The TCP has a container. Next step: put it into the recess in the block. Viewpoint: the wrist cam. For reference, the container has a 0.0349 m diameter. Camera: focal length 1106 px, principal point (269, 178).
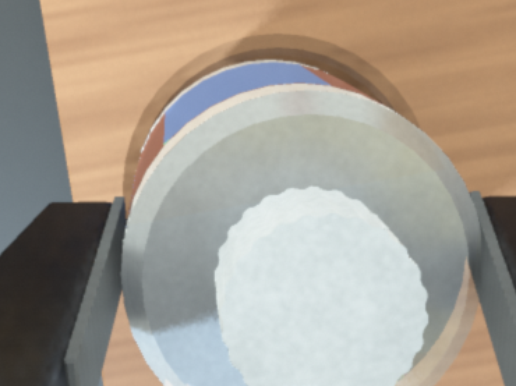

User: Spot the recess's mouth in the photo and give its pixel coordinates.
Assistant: (277, 187)
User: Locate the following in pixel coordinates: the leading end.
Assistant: (267, 190)
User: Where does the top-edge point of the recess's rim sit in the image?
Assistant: (277, 45)
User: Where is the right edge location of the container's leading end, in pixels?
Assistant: (382, 188)
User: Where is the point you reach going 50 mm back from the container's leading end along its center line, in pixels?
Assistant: (316, 296)
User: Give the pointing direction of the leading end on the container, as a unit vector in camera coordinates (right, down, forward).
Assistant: [-0.09, -0.18, 0.98]
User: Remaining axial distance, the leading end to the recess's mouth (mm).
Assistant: Can't tell exactly when looking along the axis: probably 0 to 10 mm. A side view would settle it.
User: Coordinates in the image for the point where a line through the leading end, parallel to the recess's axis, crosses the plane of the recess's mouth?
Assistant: (268, 192)
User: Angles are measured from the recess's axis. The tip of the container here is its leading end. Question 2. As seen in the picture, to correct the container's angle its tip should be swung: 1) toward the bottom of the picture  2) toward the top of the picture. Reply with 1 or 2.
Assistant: 1
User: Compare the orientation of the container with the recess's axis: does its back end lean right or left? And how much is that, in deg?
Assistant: Right, 6.2°
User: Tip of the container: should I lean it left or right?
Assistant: Right.
